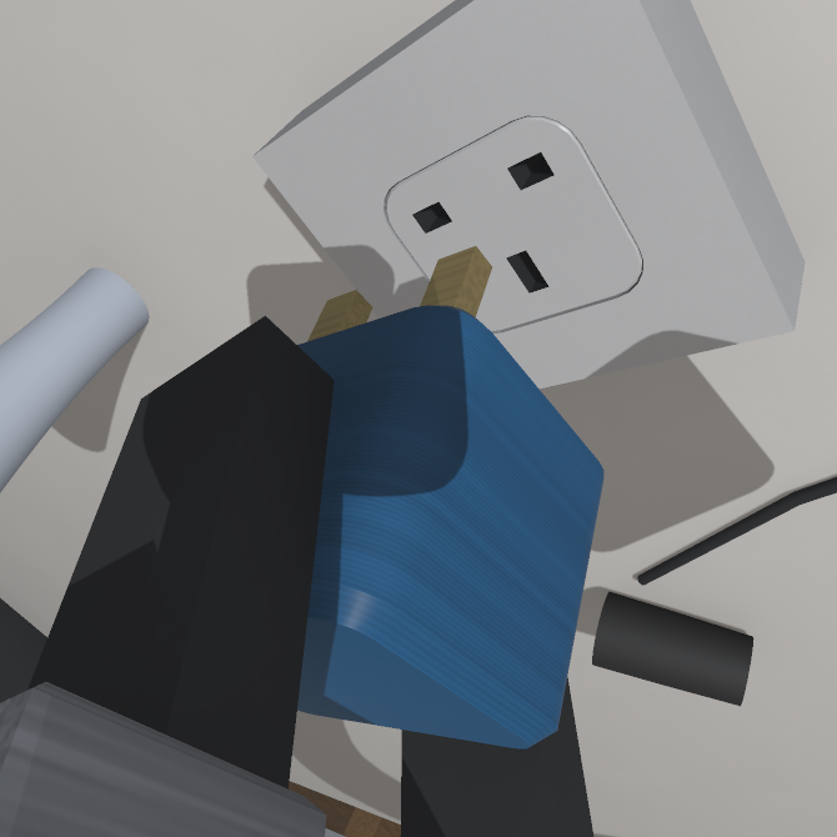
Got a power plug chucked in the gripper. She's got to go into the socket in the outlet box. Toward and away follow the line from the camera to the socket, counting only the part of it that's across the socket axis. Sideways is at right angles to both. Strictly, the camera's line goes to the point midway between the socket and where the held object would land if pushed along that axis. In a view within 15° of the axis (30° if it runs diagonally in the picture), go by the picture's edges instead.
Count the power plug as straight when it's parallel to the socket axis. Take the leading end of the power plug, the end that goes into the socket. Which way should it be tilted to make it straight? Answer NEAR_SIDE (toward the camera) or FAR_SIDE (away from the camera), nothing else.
FAR_SIDE

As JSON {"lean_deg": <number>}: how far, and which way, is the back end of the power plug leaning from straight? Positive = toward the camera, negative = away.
{"lean_deg": -4}

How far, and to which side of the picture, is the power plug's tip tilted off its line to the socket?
9° to the left

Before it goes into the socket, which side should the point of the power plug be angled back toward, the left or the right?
It should be angled back toward the right.

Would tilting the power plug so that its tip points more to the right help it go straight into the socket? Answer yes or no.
yes

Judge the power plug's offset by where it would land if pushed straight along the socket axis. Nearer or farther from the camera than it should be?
nearer

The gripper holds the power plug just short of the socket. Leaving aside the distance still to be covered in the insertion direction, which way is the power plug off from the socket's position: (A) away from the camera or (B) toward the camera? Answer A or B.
B

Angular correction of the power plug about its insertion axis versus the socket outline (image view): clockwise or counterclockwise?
counterclockwise

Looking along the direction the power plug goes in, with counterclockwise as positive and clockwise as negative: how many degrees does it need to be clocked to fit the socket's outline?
3°

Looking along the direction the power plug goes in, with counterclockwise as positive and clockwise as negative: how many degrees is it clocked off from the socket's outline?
-3°
